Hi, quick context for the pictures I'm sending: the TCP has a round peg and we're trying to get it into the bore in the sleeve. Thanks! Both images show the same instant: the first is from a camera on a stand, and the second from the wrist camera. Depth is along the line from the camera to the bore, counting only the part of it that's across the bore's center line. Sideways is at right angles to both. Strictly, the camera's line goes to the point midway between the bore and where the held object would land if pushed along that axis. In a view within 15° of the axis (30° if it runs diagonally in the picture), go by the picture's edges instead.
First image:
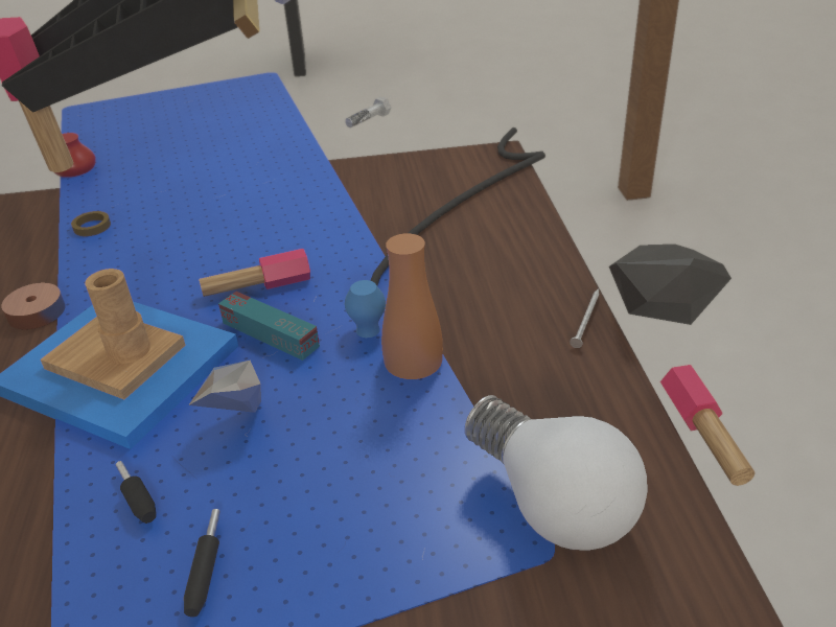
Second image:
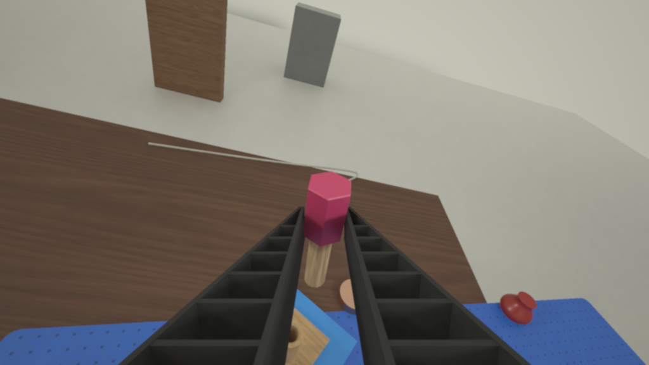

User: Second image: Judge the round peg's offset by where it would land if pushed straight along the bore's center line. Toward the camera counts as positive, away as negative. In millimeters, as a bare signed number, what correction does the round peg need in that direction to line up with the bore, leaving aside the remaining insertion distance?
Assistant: 3.0
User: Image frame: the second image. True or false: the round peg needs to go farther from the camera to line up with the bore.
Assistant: False
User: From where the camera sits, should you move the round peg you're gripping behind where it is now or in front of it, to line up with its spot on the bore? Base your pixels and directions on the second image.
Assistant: In front
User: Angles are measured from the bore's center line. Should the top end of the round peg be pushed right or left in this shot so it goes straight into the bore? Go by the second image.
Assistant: Right.
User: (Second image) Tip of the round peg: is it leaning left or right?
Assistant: Right.
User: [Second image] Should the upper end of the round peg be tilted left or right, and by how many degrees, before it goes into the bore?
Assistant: Right, 8 degrees
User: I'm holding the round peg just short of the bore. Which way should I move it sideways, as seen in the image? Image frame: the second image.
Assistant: Left.
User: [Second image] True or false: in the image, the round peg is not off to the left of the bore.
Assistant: True
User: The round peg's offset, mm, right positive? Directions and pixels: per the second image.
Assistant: 1.1 mm
